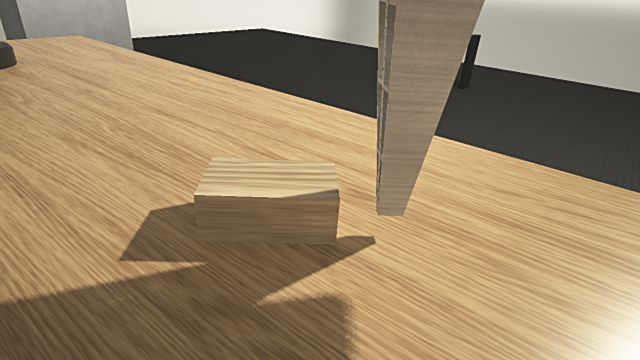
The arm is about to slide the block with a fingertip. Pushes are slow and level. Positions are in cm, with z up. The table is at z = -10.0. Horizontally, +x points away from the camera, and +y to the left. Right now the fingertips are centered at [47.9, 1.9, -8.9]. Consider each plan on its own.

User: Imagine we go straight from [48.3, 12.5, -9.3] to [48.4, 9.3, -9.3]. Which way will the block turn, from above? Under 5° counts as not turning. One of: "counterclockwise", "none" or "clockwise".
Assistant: none

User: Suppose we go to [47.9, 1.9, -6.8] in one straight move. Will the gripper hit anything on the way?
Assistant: No

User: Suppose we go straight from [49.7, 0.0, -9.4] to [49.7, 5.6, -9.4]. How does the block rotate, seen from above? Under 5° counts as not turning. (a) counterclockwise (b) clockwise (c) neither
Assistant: a

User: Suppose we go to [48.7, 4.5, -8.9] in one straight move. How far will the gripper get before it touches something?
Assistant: About 1.9 cm

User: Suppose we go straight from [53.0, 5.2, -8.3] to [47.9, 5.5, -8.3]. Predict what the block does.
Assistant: It slides, and turns clockwise by about 35° (seen from above).

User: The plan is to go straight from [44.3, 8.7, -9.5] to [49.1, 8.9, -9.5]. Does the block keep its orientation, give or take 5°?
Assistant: No.

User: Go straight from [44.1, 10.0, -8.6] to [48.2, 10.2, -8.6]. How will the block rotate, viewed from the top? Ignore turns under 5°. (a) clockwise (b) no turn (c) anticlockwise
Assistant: a

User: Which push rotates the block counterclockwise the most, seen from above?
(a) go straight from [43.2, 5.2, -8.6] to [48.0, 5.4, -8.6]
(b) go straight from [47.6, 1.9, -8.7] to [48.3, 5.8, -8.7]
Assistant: (a)
